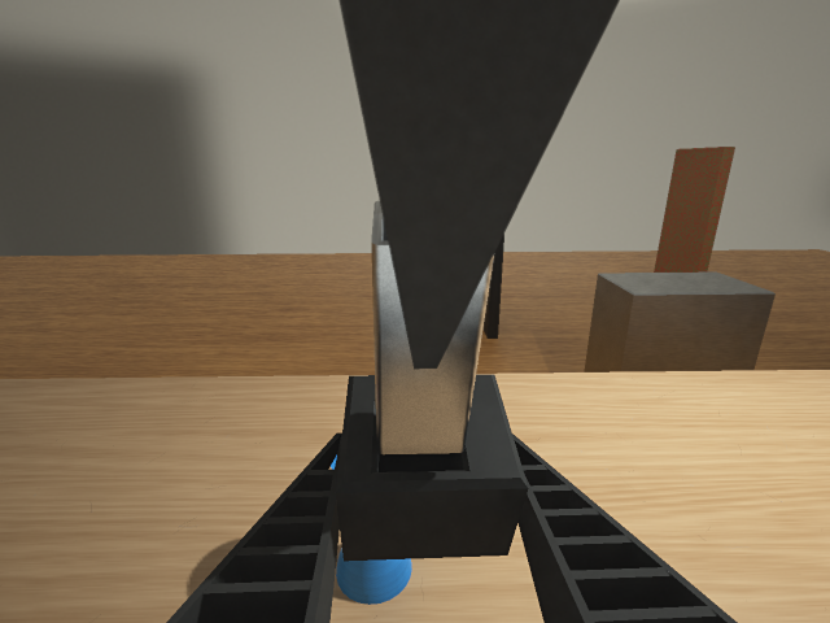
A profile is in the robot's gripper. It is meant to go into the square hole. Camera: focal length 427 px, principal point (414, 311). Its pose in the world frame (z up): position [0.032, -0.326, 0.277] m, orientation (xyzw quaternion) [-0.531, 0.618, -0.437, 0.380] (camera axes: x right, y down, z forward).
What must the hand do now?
It's lined up and straight, so guide it straight in.

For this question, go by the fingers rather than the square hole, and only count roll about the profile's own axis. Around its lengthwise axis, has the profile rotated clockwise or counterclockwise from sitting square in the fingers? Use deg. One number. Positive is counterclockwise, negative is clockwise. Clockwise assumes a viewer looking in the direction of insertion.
0.0

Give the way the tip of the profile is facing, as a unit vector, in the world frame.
[0.26, 0.00, -0.96]

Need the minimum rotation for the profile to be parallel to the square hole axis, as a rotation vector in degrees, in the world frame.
[0, 0, 0]

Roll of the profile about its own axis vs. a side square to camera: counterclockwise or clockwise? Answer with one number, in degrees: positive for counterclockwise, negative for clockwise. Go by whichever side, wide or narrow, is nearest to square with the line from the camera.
+5.7

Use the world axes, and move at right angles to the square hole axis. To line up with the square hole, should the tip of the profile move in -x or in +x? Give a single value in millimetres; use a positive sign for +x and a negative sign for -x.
0
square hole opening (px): (418, 432)
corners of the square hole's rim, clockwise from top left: (378, 403), (453, 402), (464, 467), (376, 469)
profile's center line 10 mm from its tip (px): (420, 389)
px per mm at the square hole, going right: 4.0
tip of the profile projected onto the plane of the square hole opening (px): (418, 432)
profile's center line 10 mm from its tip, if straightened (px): (420, 389)
